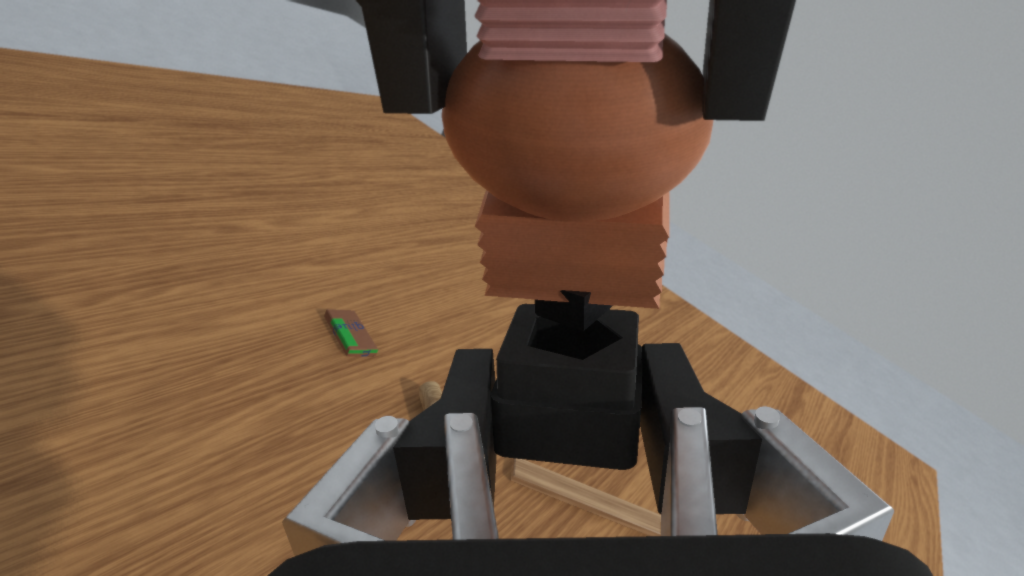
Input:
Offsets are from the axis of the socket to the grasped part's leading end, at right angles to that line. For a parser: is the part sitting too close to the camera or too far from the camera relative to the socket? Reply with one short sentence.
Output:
It is too far from the camera.

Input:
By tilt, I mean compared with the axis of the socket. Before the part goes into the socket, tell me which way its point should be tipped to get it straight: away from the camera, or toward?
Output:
Toward

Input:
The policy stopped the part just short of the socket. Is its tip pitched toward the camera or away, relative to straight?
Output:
Its tip is pitched away from the camera.

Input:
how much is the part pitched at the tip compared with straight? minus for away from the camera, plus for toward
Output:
-21.2°
